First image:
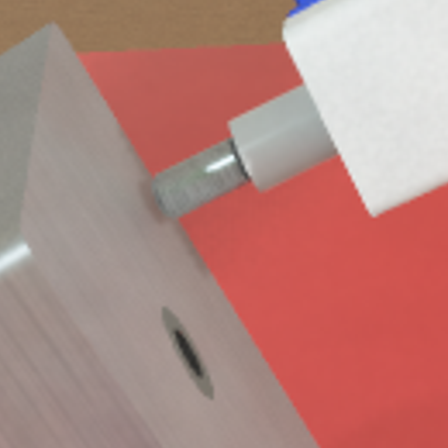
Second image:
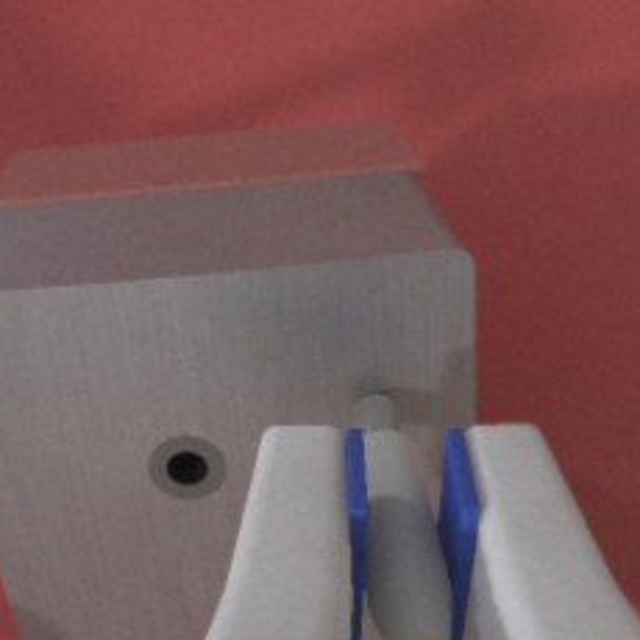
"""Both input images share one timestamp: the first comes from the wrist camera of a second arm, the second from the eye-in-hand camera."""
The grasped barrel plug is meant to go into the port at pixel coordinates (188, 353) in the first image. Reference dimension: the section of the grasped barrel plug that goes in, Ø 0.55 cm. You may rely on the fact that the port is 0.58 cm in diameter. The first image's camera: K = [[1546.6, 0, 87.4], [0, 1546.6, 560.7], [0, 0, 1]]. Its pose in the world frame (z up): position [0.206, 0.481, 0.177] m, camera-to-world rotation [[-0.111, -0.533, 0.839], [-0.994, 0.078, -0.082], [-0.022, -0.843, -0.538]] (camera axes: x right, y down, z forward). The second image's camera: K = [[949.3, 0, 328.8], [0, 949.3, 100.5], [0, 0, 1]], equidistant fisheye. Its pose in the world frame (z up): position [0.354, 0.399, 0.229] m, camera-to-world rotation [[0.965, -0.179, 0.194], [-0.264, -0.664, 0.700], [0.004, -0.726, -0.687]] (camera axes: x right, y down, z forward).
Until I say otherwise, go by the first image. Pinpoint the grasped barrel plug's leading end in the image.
(159, 200)
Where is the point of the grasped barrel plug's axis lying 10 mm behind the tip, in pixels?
(238, 160)
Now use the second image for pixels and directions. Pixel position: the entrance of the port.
(187, 468)
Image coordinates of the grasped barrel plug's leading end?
(374, 408)
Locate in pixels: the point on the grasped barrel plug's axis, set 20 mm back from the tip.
(392, 504)
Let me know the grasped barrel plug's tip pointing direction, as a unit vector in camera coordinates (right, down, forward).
[-0.06, -0.27, 0.96]
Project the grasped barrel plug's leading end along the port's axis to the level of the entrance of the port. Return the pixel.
(372, 402)
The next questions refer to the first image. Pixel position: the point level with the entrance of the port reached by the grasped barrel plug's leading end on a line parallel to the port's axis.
(147, 207)
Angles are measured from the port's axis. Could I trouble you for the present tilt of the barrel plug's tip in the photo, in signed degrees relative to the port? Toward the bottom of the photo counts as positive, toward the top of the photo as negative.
-4.2°
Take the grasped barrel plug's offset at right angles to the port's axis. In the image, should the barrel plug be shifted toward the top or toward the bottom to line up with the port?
Toward the bottom
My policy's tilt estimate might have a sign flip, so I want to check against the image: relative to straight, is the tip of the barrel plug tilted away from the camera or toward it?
The tip is tilted away from the camera.
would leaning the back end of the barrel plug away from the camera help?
yes
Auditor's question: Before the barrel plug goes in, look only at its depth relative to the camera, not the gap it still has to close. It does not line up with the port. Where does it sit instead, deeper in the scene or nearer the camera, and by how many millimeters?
Deeper in the scene, 21.6 mm
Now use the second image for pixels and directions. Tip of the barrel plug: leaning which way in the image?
Right
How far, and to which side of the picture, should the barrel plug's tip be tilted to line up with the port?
3.5° to the left
